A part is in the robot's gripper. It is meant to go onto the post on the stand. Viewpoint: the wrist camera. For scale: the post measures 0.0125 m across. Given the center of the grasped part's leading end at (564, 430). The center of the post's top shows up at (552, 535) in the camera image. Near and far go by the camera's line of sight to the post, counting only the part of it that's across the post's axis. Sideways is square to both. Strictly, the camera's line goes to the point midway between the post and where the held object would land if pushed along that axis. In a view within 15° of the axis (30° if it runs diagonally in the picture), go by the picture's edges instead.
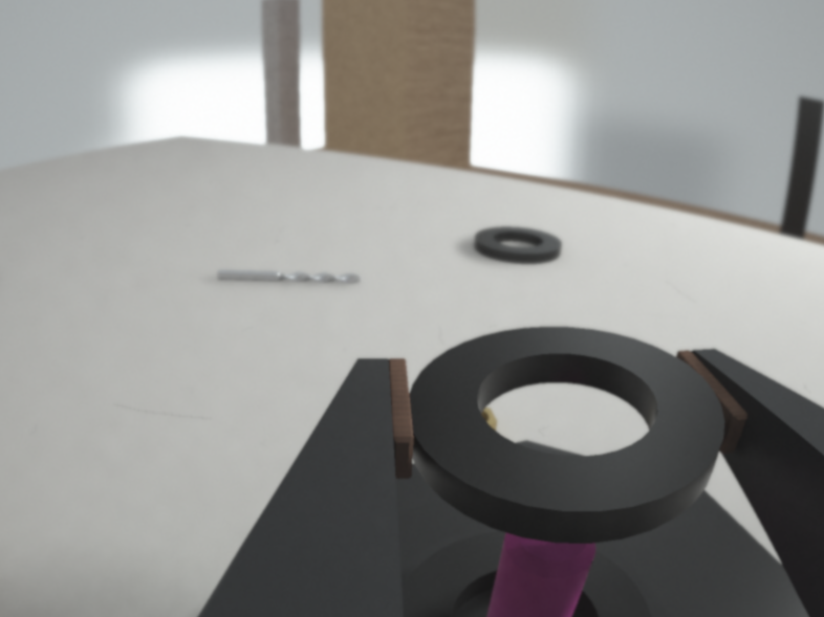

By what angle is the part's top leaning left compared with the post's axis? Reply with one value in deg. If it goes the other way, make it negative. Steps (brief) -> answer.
Leading end at (564, 430)
10 mm back along its center line: (571, 365)
If it were straight, that would be at (576, 365)
The difference has a component of 4.8 px left
At about 7.89 px/mm, that's 4.8 / 7.89 = 0.6 mm
Its top leans asin(0.6 / 10) = 3° that way, so its leading end points right
Answer: 3
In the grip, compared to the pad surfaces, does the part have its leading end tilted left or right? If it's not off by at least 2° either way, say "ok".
Right
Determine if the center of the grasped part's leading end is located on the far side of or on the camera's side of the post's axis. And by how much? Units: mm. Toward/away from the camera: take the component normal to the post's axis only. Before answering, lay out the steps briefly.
Leading end at (564, 430), post at (552, 535)
Gap along the axis ≈ 11.0 mm
Pushed straight on, it lands at (550, 490)
Its miss has a component of 43.0 px away from the camera
Scale that way ≈ 4.92 px/mm
Offset = 43.0 / 4.92 = 8.7 mm
Answer: 8.7 mm to the far side
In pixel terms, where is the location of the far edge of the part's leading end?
(579, 356)
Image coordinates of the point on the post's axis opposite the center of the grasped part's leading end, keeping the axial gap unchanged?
(568, 473)
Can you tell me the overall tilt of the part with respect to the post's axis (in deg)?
4
